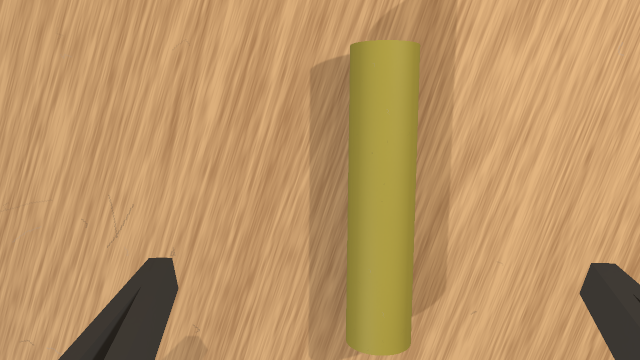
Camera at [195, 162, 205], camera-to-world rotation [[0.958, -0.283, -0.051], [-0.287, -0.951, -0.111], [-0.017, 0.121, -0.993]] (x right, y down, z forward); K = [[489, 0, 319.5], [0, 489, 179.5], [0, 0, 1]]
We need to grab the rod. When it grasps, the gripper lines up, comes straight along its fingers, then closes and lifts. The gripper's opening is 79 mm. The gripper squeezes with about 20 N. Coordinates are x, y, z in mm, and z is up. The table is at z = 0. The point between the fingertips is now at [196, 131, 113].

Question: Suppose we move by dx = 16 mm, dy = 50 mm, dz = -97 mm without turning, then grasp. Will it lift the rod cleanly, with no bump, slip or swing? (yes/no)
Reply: yes
